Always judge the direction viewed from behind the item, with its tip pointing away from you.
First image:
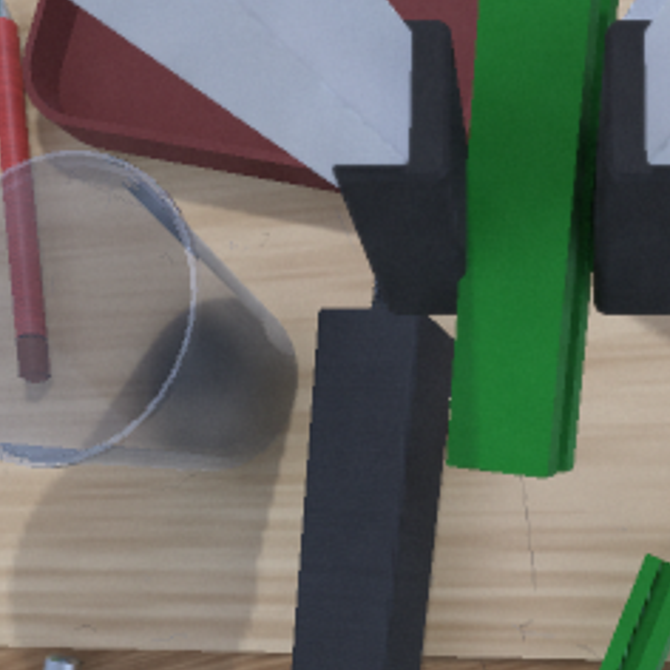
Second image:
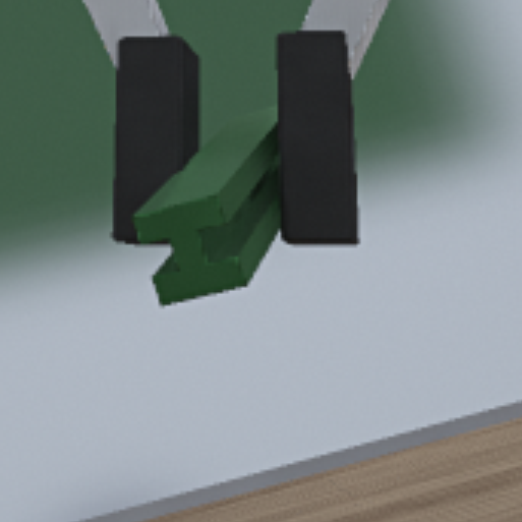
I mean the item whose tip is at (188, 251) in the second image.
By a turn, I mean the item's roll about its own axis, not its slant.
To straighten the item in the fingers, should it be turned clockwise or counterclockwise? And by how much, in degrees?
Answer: Counterclockwise, 15 degrees
